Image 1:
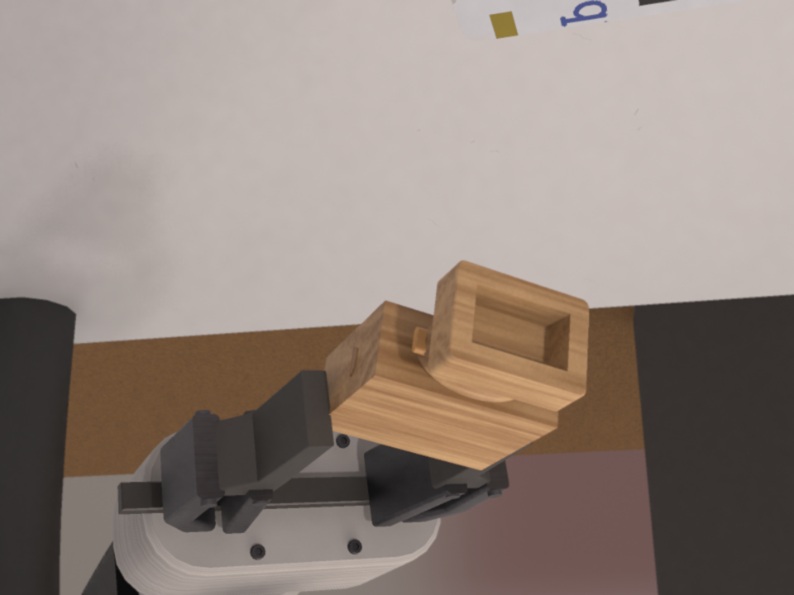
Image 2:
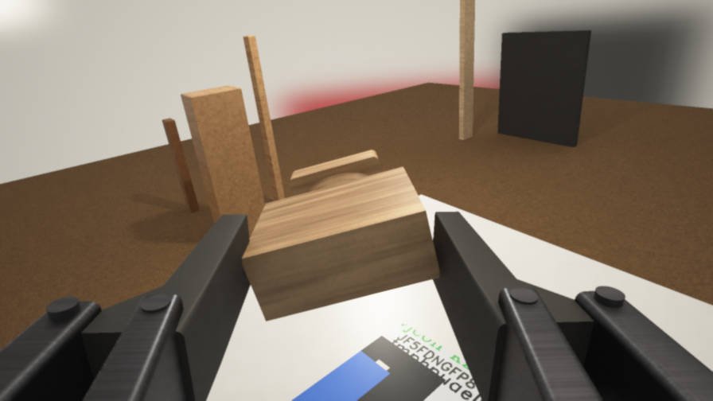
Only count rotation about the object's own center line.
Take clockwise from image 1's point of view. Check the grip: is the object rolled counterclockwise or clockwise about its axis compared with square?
clockwise
